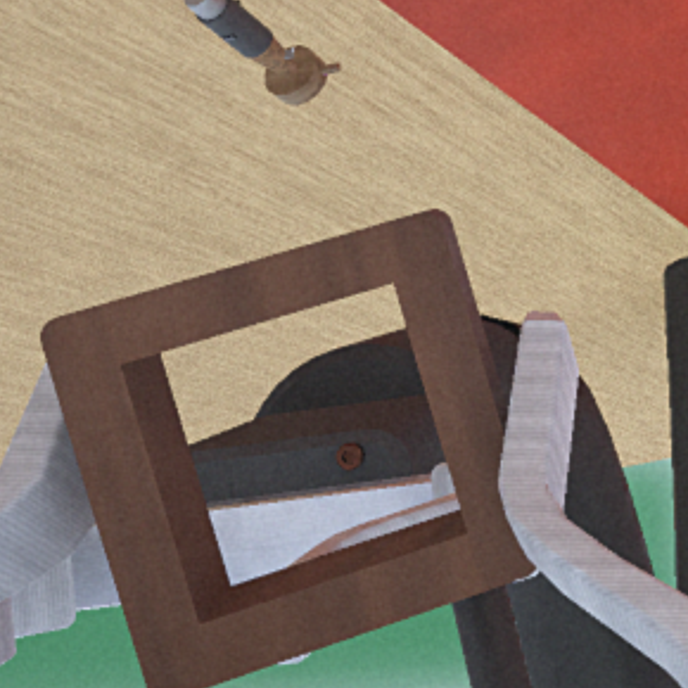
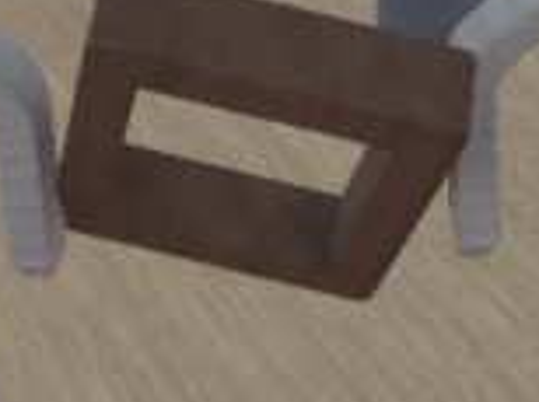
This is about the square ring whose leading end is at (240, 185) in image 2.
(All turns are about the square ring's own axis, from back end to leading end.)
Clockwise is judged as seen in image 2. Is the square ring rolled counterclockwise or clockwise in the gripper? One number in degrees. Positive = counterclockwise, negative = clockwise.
-17

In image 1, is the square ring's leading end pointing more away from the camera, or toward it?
Away

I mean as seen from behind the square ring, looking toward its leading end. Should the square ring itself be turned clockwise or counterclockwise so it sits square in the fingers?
Clockwise

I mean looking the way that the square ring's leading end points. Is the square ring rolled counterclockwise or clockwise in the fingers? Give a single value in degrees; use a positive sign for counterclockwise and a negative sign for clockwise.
+17

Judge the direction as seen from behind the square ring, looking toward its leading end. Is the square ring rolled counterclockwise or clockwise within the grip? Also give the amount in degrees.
17 degrees counterclockwise
